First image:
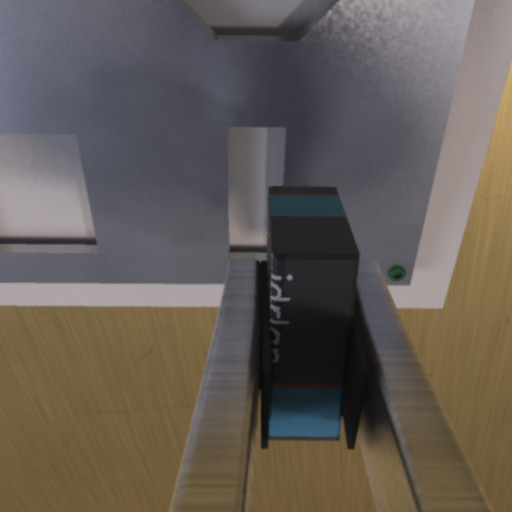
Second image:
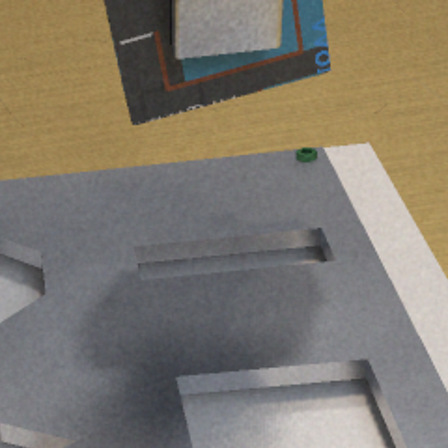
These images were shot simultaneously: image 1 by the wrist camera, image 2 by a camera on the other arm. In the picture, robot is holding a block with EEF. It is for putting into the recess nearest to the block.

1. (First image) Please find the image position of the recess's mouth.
(255, 199)

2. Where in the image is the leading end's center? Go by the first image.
(297, 270)

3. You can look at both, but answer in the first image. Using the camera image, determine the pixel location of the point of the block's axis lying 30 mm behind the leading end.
(305, 332)

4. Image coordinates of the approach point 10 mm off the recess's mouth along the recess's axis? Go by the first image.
(255, 216)

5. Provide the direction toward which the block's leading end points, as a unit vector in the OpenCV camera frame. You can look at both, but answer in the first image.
[0.00, -0.51, 0.86]

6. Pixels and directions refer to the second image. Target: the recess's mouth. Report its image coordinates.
(232, 253)

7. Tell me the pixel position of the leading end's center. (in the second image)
(225, 87)

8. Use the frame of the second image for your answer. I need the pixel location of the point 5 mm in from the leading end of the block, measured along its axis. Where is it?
(221, 66)

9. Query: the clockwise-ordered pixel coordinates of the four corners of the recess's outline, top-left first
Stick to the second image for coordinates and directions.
(133, 246), (321, 227), (336, 260), (141, 279)

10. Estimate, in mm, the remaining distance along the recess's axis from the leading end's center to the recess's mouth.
37 mm

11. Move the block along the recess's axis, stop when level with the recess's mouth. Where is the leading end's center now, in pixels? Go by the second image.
(223, 233)

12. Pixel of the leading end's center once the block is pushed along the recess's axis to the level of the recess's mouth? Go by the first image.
(290, 197)

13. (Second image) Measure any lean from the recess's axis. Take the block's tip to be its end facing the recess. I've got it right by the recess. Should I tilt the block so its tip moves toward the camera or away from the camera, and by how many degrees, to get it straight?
Tip toward the camera, 2°

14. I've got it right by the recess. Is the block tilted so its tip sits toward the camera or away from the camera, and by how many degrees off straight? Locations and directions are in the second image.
Tip away from the camera, 2°

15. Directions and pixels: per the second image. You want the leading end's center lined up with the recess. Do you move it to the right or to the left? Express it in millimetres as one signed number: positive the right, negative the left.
2

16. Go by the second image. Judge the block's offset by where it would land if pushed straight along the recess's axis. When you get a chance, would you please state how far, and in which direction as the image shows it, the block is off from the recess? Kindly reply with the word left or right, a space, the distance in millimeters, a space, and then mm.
left 2 mm

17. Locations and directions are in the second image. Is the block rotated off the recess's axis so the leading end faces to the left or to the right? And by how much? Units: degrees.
Right, 10°

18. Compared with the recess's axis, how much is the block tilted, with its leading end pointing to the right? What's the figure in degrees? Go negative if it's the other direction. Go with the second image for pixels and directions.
10

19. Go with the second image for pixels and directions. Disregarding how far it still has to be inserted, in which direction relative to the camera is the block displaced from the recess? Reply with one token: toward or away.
away

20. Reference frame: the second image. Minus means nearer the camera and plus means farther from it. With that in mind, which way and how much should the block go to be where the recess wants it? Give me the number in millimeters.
-10 mm

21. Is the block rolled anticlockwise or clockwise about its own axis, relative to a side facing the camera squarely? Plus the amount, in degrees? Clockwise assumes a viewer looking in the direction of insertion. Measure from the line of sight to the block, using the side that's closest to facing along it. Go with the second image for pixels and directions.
Anticlockwise, 5°
